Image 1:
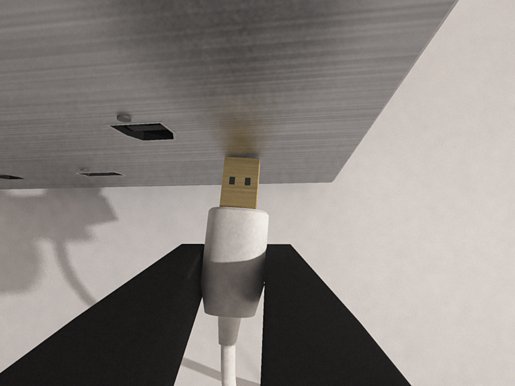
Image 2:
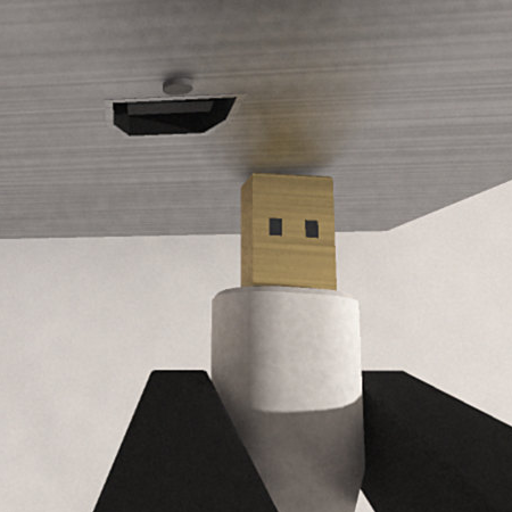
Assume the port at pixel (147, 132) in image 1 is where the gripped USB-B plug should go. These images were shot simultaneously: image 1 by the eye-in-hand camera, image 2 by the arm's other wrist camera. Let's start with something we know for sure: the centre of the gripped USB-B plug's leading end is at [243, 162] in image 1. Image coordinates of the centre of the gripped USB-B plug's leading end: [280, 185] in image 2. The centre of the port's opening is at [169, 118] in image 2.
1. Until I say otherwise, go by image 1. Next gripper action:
Tilt the gripped USB-B plug's tail end 5.0° right and 3.9° farther from the camera, pivoting on its leading end. Turn it 5.3° counterclockwise, as seen from its tail end. Move the gripped USB-B plug 19 mm left and 15 mm closer to the camera. Then guide it straight in.
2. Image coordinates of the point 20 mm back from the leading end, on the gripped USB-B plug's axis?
[236, 246]
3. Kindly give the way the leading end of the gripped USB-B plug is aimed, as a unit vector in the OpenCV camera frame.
[0.07, -0.97, 0.23]
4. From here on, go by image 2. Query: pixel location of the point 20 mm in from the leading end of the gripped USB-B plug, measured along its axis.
[283, 375]
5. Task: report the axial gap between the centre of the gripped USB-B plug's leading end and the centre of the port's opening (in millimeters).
1
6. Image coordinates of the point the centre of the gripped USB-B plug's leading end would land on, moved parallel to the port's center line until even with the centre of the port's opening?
[280, 178]
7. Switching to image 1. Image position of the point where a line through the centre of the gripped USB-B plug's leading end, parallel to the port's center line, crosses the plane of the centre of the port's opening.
[243, 159]
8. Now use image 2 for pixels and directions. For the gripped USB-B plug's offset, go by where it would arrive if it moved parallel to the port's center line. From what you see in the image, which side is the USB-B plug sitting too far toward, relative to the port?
The right
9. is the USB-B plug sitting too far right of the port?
yes
